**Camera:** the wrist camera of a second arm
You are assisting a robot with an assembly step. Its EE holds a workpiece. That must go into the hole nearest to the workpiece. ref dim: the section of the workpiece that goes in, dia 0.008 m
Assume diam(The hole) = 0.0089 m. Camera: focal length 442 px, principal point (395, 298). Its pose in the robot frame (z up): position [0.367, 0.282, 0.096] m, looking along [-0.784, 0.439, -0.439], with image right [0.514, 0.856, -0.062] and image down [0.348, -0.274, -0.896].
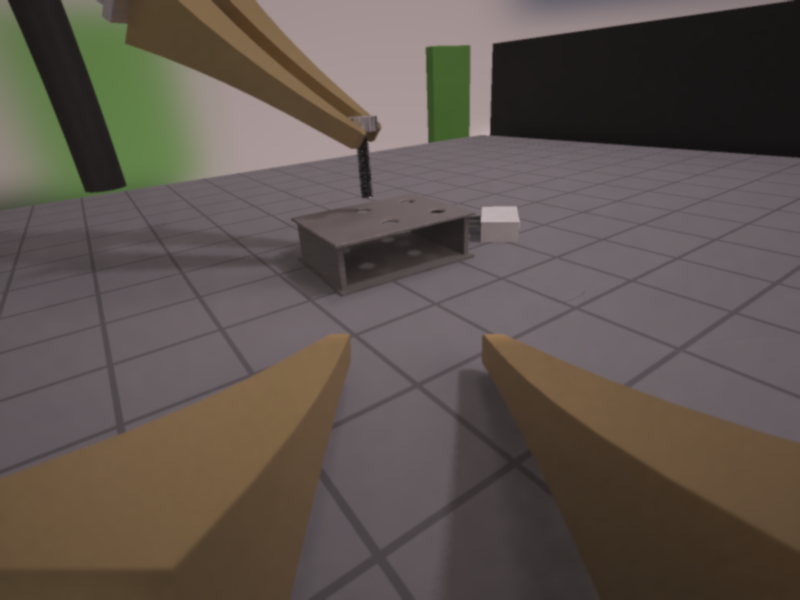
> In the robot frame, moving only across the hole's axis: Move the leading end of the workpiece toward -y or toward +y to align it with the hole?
-y
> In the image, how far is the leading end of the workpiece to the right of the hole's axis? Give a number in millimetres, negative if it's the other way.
+3.2
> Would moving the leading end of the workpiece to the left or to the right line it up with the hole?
Left
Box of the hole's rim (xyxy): [355, 208, 370, 212]
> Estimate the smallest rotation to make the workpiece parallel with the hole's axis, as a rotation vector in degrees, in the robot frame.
[1, 2, 0]
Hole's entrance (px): (362, 210)
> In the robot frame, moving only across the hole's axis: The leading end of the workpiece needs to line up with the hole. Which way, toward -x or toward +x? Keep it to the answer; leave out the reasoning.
-x
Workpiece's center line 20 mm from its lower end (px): (364, 162)
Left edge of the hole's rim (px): (355, 210)
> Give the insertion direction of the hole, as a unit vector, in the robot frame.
[0.00, 0.00, -1.00]
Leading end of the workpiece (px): (367, 197)
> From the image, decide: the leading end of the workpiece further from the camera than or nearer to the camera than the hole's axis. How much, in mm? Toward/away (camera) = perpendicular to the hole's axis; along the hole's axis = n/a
Unclear from this view: probably between 8.0 mm nearer and 3.0 mm further. A closer look or another angle would help.
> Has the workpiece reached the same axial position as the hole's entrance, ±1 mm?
No
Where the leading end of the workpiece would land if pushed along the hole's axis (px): (368, 210)
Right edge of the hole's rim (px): (370, 209)
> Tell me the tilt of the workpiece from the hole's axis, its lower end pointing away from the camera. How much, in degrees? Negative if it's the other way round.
-2
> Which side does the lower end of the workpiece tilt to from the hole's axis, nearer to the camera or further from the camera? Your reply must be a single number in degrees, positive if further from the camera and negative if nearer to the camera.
-2
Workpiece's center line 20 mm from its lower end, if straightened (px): (364, 162)
